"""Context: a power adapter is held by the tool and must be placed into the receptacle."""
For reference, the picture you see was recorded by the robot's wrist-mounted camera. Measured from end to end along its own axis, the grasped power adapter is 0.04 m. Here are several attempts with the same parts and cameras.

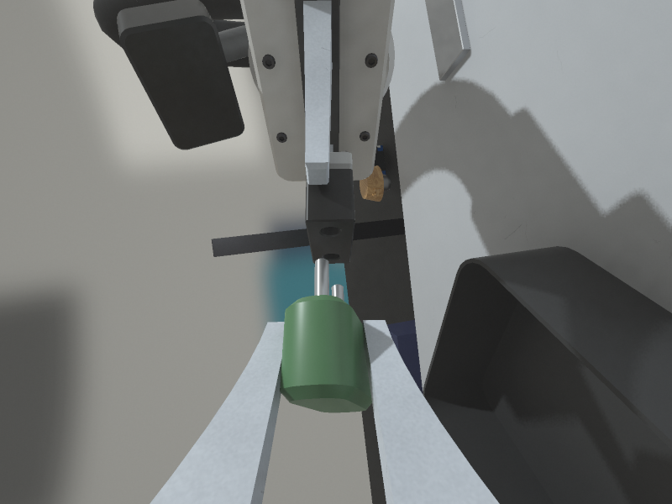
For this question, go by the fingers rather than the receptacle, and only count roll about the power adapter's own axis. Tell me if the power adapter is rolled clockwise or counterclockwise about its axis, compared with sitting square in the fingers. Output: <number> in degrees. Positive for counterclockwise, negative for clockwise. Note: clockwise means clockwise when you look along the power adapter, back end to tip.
+15

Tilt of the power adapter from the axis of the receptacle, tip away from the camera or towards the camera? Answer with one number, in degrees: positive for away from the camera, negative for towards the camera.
+10

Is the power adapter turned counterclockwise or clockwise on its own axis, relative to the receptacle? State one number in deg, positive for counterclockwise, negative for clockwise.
+15

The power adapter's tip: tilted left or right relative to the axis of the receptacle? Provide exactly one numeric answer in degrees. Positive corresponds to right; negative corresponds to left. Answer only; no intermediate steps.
0

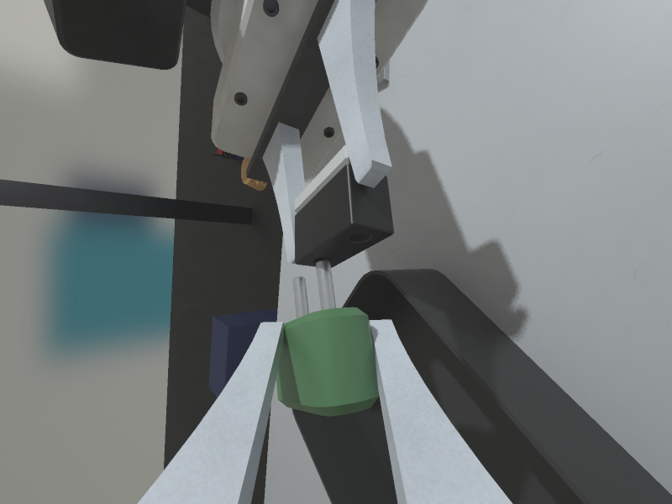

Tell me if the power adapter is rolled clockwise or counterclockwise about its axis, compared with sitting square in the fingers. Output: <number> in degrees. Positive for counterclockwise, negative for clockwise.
-28

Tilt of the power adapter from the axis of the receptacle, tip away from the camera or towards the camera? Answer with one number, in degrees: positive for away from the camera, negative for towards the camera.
-2

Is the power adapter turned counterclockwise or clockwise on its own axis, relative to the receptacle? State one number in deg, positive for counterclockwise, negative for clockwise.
+3

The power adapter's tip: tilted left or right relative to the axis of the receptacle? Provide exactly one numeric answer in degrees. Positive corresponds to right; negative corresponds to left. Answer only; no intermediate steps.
-5

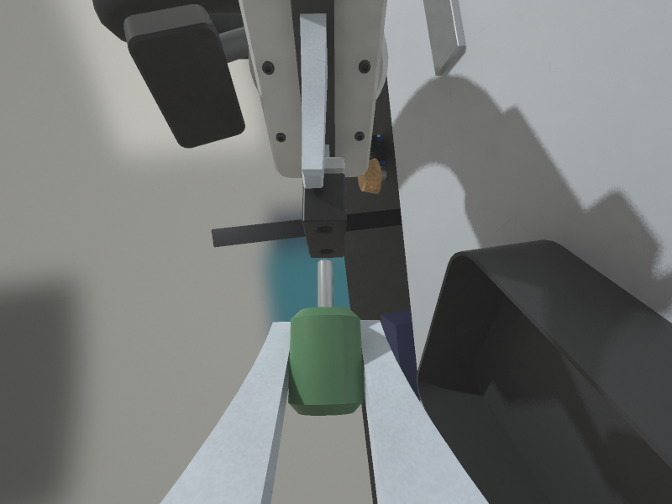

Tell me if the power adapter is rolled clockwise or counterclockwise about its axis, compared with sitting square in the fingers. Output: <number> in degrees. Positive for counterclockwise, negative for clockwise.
0

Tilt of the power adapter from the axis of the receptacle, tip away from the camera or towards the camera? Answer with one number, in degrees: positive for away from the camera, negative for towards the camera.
0

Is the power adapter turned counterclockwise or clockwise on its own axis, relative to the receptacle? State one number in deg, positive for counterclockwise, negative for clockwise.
0

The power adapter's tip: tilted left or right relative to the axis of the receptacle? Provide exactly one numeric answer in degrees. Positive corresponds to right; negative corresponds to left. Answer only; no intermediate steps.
0

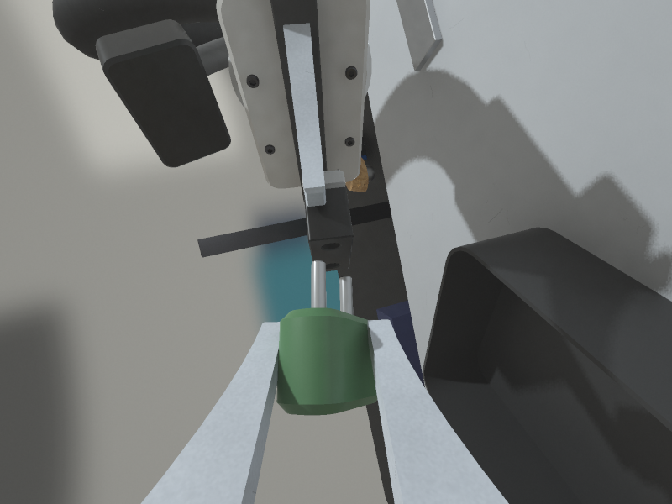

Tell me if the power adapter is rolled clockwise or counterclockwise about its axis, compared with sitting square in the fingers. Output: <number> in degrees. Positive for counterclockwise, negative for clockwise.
+27

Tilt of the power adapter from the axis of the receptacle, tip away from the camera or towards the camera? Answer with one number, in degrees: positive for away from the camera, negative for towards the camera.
+1

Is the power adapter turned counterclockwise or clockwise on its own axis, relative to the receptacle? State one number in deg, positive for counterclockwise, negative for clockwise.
+27

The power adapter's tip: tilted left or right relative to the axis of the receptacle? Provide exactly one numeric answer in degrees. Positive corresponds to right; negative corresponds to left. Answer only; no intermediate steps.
+6

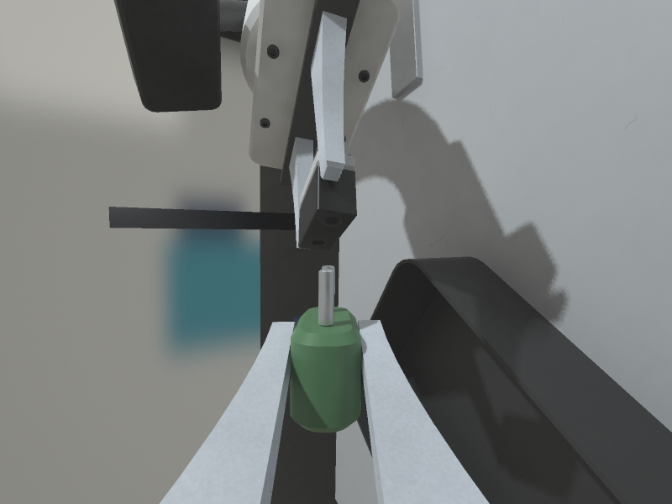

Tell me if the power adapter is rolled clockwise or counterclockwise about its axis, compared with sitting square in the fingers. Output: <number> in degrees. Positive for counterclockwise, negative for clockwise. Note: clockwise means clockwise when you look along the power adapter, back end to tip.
0

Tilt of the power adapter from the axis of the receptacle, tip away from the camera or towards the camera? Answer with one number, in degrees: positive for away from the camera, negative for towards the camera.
-22

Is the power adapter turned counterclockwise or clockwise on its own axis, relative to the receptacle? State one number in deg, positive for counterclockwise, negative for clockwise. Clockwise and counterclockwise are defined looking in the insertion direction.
+17

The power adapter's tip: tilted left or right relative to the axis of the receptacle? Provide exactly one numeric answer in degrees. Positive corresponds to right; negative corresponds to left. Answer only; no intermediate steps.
0

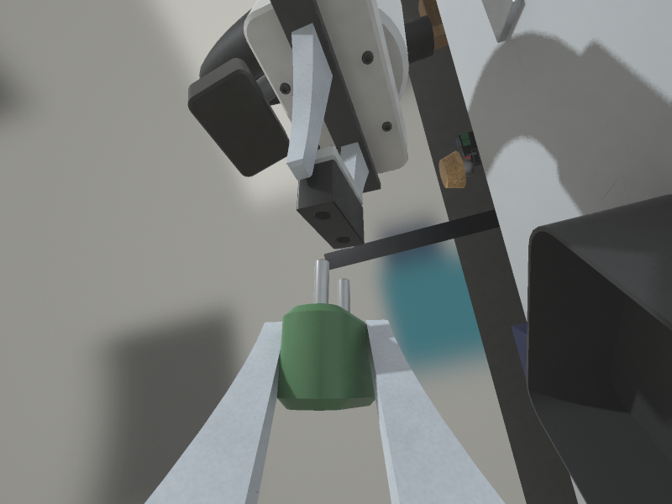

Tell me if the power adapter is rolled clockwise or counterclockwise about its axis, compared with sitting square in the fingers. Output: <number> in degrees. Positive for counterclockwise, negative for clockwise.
+22

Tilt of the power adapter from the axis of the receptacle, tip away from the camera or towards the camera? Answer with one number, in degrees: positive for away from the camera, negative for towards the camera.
0

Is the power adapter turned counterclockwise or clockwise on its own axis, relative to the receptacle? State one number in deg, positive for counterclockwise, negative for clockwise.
0

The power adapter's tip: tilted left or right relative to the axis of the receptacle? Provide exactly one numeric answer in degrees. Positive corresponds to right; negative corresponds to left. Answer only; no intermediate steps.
0
